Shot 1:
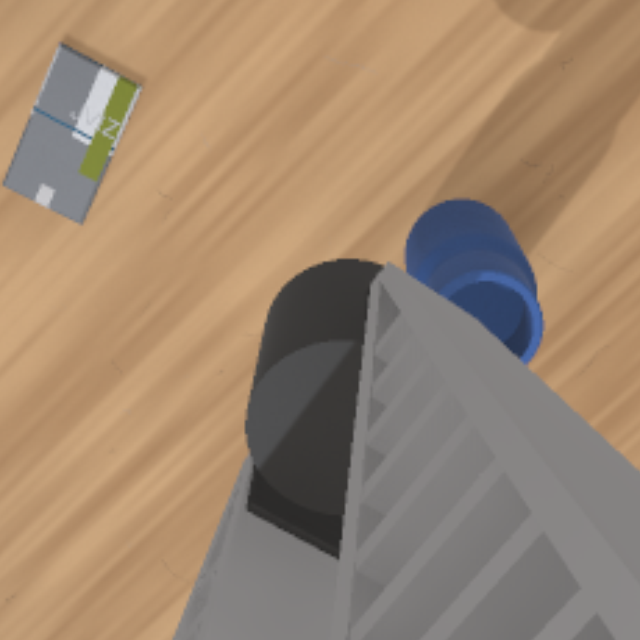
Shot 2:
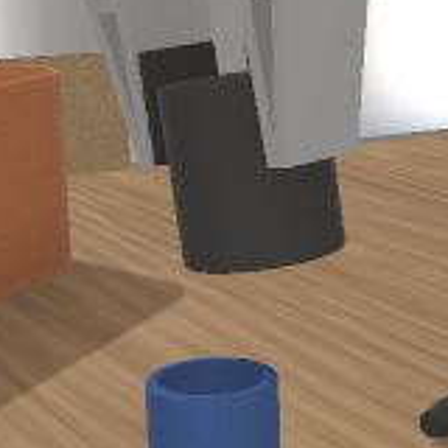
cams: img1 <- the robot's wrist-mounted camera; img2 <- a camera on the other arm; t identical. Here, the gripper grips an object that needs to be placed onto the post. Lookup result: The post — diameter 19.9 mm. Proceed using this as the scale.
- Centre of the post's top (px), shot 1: [485, 328]
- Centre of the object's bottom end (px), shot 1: [351, 340]
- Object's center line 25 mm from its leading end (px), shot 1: [347, 416]
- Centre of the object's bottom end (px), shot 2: [265, 254]
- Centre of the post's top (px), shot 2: [212, 376]
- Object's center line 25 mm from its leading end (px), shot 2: [243, 102]
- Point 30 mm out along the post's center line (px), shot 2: [205, 180]
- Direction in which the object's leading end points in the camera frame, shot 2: [0.13, 0.98, 0.15]
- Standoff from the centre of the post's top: 14 mm
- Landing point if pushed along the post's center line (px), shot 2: [267, 334]
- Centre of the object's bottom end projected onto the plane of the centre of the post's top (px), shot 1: [351, 315]
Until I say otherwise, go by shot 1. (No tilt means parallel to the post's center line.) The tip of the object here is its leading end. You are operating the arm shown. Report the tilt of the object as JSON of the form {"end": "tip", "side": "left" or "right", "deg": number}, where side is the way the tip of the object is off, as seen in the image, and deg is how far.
{"end": "tip", "side": "right", "deg": 2}
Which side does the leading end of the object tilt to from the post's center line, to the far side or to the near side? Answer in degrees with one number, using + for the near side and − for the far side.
7
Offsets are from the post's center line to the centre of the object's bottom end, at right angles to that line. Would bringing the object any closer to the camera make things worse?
Yes
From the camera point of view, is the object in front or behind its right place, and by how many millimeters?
In front, 6 mm
